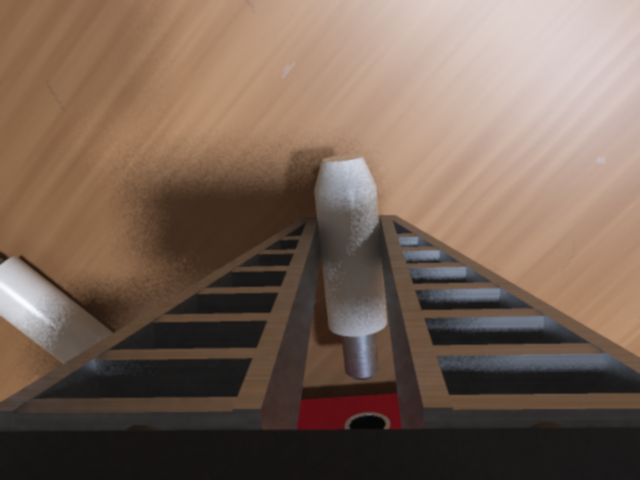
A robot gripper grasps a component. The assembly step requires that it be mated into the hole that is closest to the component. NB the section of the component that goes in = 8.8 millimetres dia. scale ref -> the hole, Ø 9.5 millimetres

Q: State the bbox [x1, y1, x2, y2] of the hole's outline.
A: [349, 414, 385, 435]

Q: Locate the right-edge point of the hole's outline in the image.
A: [385, 423]

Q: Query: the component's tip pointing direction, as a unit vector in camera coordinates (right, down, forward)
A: [0.10, 0.96, 0.26]

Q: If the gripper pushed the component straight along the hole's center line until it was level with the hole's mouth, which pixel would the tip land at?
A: [366, 419]

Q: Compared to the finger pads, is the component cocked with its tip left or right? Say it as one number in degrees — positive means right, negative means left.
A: 4

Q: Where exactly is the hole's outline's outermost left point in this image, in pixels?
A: [349, 426]

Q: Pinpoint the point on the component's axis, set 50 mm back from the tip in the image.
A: [344, 183]

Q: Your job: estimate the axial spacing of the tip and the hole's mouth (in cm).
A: 1.30 cm

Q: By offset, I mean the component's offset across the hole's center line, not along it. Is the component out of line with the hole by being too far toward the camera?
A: No

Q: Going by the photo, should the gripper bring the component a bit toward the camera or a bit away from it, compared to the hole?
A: A bit toward the camera, 2.7 mm.

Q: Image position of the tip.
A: [362, 374]
